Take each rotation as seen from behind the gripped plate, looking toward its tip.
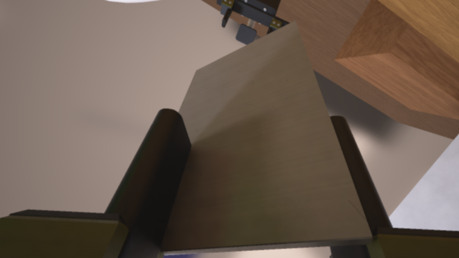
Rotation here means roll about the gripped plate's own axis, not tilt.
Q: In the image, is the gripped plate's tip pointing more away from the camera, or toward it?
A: away

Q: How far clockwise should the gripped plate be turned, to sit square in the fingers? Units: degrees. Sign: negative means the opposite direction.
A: 29

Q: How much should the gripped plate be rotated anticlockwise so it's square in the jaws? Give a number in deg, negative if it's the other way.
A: -29
